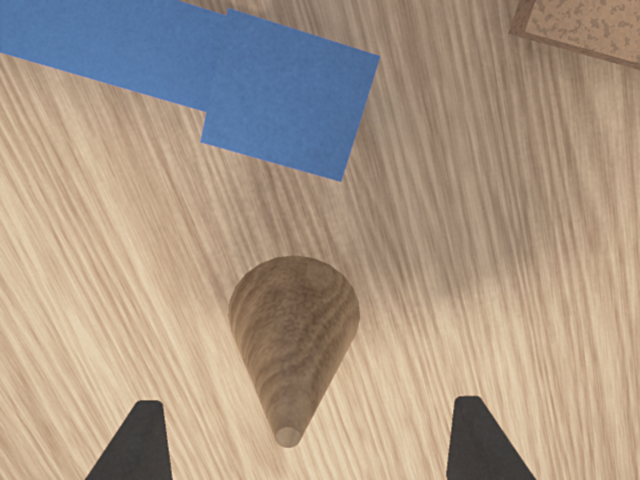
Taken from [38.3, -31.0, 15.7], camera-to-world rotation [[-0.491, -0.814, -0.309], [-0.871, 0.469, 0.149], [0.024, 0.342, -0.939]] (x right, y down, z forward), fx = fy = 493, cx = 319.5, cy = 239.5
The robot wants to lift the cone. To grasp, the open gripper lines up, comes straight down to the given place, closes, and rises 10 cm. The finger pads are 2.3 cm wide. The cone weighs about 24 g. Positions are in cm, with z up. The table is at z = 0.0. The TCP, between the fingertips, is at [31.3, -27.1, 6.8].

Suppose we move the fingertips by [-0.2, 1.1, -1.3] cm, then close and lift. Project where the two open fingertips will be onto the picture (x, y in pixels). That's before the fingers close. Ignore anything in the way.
[150, 426] and [400, 423]

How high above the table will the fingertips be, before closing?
5.5 cm

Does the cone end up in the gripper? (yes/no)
yes
